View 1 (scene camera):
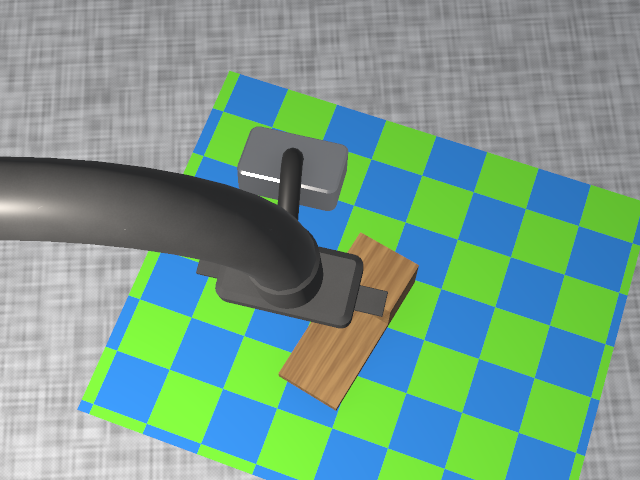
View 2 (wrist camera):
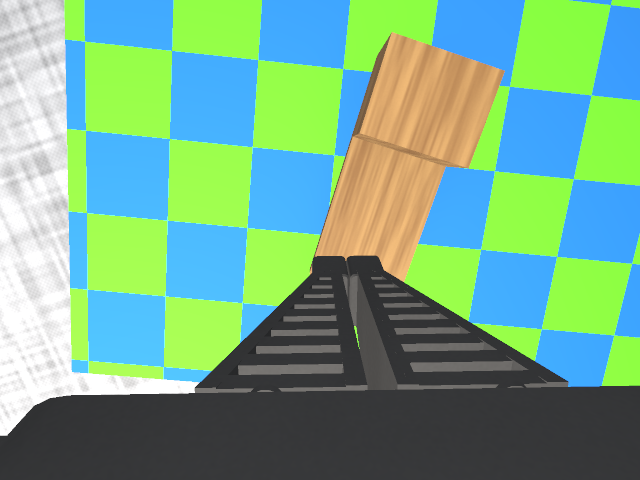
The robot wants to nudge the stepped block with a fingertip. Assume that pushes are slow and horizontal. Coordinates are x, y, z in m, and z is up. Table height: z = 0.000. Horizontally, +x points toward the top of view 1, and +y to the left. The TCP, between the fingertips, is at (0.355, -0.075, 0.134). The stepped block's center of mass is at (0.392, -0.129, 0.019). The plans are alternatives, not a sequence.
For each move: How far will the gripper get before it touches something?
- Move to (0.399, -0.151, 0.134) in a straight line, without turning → All the way
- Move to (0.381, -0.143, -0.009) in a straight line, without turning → About 0.118 m
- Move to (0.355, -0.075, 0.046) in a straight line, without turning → All the way
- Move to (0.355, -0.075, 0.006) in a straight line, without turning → About 0.123 m
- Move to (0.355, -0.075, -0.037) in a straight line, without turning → About 0.123 m
